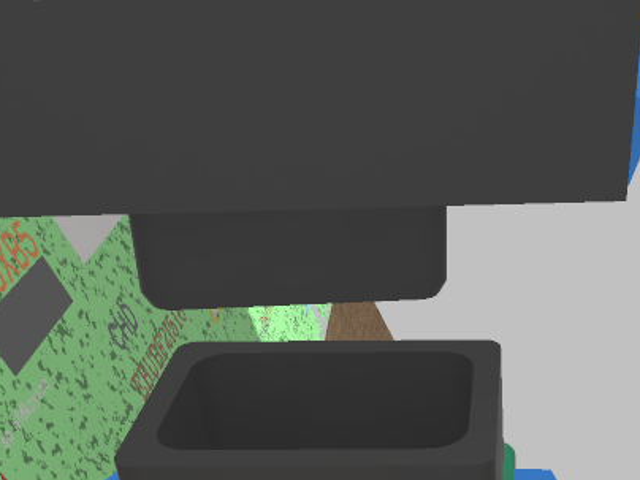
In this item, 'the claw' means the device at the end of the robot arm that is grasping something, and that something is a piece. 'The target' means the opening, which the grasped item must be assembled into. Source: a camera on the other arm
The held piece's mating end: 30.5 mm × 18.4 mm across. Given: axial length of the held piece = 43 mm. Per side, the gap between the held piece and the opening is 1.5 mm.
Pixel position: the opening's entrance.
(322, 397)

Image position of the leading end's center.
(296, 273)

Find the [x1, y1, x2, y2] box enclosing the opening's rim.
[146, 351, 475, 450]

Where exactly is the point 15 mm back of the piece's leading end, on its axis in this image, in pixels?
(285, 130)

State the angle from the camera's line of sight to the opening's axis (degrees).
60 degrees

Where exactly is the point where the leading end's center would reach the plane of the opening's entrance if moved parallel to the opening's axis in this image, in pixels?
(312, 386)

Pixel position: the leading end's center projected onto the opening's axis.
(307, 283)

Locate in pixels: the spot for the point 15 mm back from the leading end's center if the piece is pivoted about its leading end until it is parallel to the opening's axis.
(276, 132)

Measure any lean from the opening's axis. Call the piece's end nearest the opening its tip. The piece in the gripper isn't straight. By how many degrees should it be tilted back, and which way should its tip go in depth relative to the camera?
2°, tip away from the camera

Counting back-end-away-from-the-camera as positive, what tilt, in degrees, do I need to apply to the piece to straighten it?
-2 degrees

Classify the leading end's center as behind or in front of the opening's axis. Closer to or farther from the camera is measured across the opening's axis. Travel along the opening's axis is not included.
behind

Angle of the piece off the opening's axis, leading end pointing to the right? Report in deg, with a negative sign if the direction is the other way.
-3

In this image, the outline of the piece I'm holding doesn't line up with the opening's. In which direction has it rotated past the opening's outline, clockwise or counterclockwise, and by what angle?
Counterclockwise, 12°.

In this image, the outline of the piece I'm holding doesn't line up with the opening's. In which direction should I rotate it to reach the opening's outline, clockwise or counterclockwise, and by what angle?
Clockwise, 12°.
